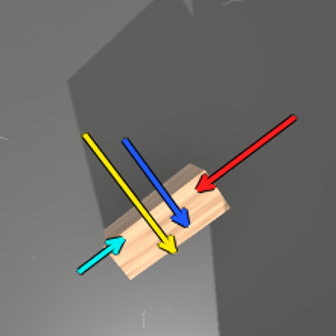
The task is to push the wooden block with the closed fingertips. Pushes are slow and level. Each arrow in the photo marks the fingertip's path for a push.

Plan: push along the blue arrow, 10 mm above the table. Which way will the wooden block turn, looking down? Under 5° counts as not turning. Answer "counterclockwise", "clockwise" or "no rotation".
clockwise

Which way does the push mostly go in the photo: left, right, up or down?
down

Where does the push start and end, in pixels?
From (125, 140) to (186, 224)
